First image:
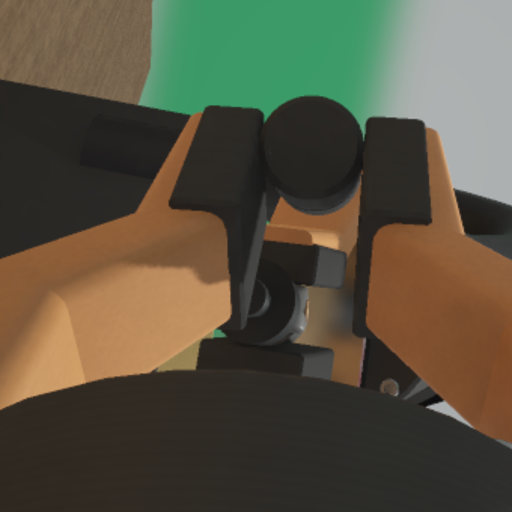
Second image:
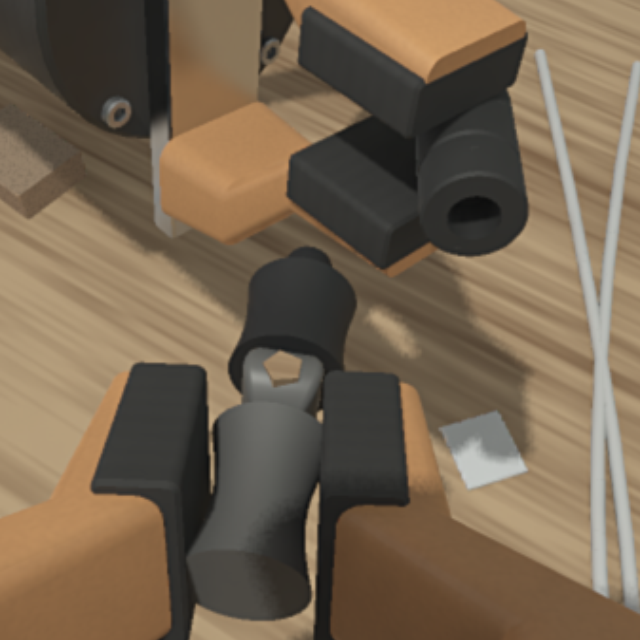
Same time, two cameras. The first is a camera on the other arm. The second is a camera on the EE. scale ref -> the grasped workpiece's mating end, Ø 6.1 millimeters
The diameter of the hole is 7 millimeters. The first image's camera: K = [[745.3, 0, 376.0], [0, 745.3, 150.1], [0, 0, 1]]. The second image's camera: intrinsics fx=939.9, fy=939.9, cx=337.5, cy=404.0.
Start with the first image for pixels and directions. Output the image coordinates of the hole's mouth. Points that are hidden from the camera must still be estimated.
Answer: (318, 172)

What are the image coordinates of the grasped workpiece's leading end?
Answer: (247, 296)

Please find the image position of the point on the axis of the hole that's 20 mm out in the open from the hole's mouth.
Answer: (322, 188)

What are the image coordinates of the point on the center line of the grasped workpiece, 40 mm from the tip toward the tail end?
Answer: (272, 312)

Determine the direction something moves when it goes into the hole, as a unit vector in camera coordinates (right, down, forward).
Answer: [0.04, -0.17, -0.98]

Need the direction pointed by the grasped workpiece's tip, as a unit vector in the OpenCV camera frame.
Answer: [0.03, -0.27, -0.96]

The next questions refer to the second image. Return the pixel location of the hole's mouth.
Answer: (474, 218)

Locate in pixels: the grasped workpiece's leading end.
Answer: (309, 263)

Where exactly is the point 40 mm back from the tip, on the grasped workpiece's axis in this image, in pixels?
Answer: (258, 513)

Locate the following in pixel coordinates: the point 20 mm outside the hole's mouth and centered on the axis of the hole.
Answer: (486, 332)

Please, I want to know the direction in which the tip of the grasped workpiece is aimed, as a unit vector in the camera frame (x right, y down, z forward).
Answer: [0.12, -0.76, 0.64]

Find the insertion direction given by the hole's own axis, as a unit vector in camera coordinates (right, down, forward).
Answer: [0.02, -0.77, 0.63]

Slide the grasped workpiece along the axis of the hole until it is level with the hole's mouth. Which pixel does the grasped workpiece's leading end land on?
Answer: (309, 259)

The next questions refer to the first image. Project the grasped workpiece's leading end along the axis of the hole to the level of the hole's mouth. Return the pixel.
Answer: (246, 296)

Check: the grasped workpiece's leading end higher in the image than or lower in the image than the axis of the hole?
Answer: lower

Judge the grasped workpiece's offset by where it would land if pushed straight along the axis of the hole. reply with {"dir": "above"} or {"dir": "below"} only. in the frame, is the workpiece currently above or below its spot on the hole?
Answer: {"dir": "below"}

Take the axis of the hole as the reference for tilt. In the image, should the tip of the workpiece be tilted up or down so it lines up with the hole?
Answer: down

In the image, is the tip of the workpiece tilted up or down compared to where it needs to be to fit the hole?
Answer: up

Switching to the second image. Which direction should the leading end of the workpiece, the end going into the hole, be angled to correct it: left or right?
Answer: left

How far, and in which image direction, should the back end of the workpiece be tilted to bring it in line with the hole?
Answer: 5° to the right

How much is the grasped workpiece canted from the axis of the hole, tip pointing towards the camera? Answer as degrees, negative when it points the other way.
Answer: -1

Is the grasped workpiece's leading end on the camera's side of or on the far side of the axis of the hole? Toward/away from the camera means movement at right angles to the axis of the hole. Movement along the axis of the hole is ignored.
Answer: far side

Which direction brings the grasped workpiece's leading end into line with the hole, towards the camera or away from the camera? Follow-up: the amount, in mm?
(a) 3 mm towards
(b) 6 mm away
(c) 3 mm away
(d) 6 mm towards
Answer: d
